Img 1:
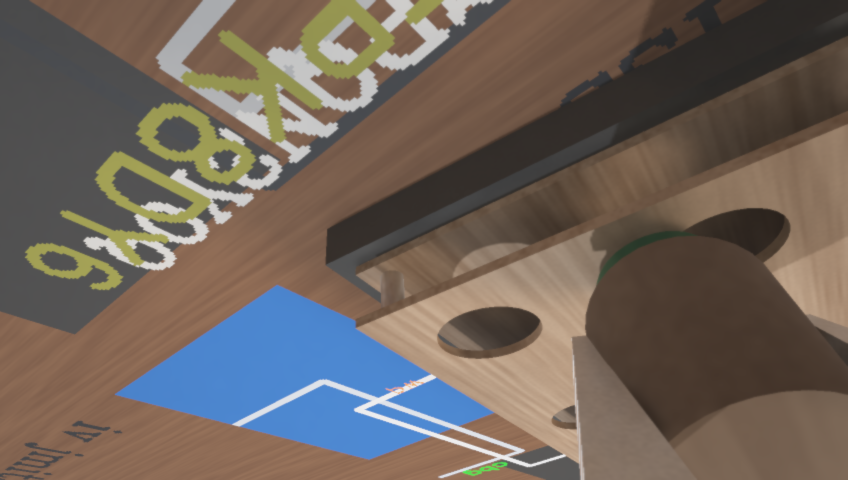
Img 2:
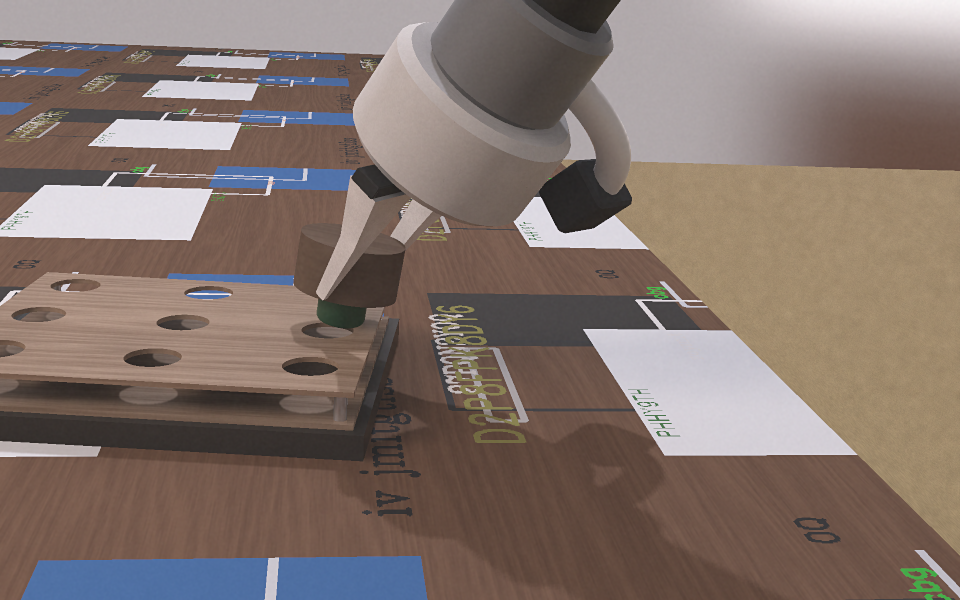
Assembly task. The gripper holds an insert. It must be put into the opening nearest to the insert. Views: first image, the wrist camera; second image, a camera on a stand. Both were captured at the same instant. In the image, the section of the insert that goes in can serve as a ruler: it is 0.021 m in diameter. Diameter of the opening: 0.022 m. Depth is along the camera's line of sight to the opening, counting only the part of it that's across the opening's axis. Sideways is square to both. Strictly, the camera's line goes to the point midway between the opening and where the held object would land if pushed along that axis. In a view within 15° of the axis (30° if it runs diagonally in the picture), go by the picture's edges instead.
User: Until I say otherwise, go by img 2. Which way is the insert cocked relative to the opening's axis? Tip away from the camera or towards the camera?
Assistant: Away

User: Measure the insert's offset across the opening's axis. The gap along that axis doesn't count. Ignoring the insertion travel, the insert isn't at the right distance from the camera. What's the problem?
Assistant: It's too far from the camera.

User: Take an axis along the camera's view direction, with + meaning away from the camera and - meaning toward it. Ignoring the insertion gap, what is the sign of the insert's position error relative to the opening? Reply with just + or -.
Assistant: +

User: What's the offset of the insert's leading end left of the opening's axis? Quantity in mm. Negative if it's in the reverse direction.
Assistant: -5

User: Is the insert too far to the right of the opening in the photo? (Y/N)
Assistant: Y

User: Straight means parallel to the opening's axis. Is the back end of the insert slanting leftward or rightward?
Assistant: It slants rightward.

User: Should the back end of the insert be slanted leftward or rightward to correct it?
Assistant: It should be slanted leftward.
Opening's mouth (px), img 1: (721, 249)
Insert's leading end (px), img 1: (652, 274)
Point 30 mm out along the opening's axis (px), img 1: (808, 417)
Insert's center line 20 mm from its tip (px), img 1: (706, 367)
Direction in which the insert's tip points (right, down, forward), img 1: [-0.08, -0.65, 0.76]
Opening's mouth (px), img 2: (327, 330)
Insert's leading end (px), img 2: (340, 318)
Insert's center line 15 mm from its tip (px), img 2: (345, 286)
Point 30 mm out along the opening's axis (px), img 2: (328, 261)
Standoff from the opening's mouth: 2 mm
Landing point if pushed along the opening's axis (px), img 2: (340, 322)
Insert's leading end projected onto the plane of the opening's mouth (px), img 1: (649, 265)
